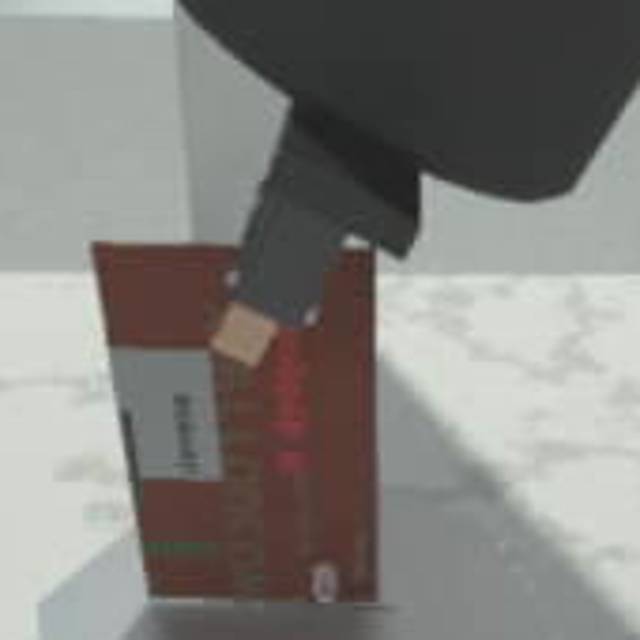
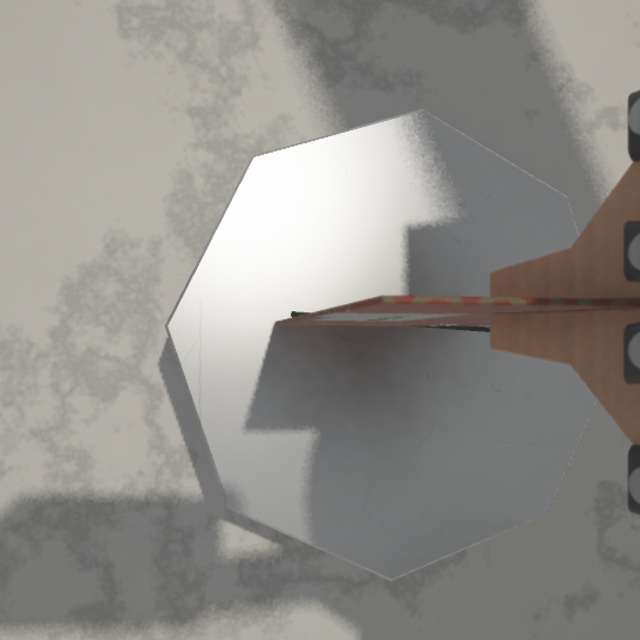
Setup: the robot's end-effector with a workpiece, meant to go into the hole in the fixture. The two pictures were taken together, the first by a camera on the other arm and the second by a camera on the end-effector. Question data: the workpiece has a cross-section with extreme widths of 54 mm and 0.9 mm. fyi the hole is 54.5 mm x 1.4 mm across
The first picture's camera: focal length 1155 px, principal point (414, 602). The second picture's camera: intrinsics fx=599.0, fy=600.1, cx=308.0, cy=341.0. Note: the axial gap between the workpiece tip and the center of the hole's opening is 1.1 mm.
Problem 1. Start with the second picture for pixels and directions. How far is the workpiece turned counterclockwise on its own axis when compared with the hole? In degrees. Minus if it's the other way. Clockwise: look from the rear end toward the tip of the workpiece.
+4
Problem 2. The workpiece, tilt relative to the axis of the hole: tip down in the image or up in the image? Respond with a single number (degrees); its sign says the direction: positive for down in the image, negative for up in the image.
0
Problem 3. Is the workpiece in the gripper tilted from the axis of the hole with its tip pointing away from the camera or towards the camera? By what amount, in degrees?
0 degrees
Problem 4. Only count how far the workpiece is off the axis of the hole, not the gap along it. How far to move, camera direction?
4.4 mm away from the camera.
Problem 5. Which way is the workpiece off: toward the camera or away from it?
Toward the camera, 4.4 mm.
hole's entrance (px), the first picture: (282, 602)
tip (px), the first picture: (263, 599)
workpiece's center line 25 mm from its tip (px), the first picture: (255, 512)
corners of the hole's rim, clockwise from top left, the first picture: (173, 593), (393, 607), (393, 611), (171, 597)
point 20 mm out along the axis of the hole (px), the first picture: (277, 533)
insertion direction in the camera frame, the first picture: [-0.02, 0.78, 0.63]
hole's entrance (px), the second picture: (394, 322)
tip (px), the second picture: (379, 323)
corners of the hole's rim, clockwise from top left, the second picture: (294, 311), (488, 327), (488, 332), (294, 317)
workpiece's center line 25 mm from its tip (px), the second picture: (415, 320)
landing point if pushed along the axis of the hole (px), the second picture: (378, 324)
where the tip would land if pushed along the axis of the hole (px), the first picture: (263, 603)
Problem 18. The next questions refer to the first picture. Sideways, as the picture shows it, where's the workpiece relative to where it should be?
Too far left
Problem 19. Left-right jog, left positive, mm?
-4.4 mm
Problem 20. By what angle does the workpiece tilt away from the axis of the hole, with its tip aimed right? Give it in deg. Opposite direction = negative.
0
